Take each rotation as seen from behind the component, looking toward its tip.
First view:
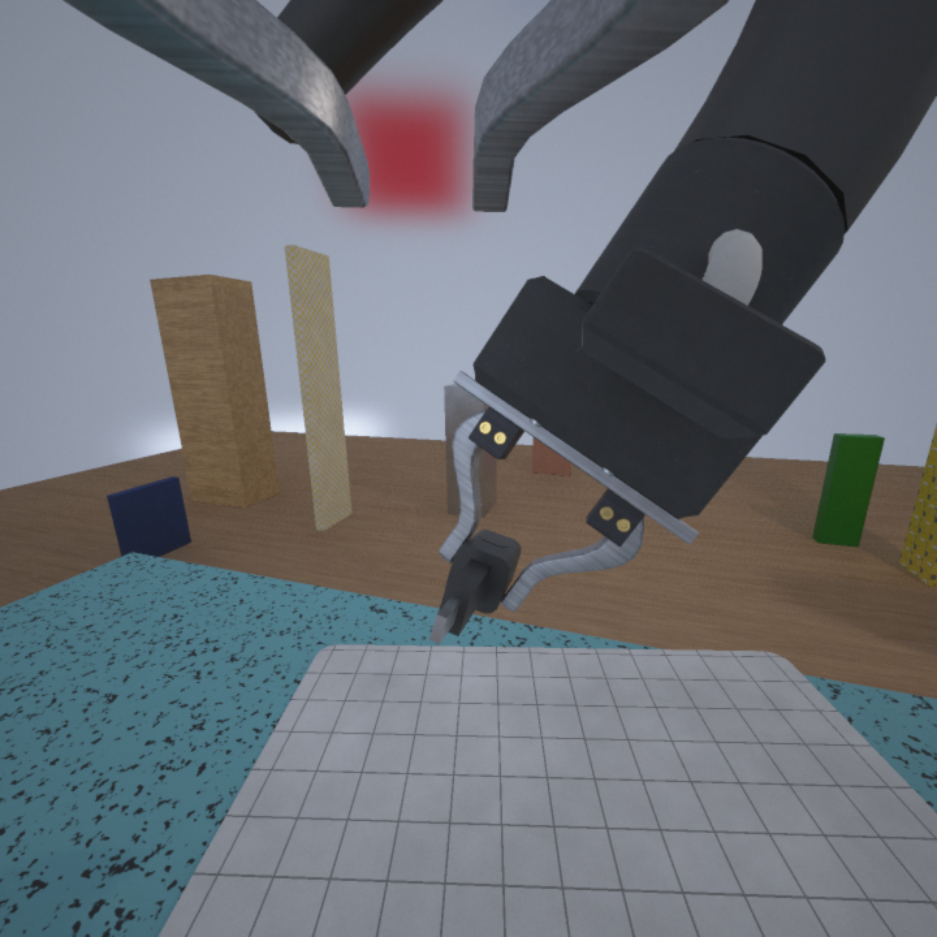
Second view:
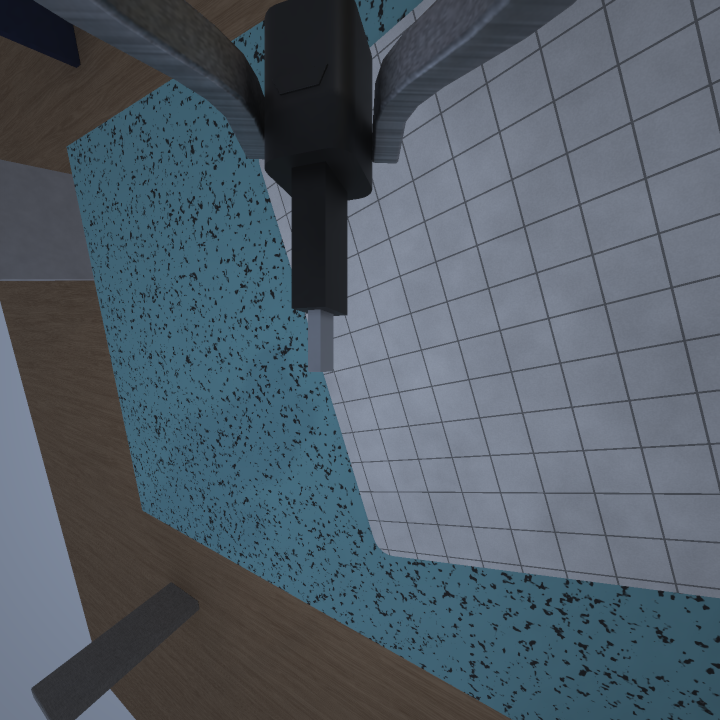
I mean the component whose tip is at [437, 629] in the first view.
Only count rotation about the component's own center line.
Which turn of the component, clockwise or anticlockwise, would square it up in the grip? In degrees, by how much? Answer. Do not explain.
17.5° anticlockwise
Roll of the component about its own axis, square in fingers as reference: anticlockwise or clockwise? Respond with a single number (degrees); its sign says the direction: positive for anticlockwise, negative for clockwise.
-17.5
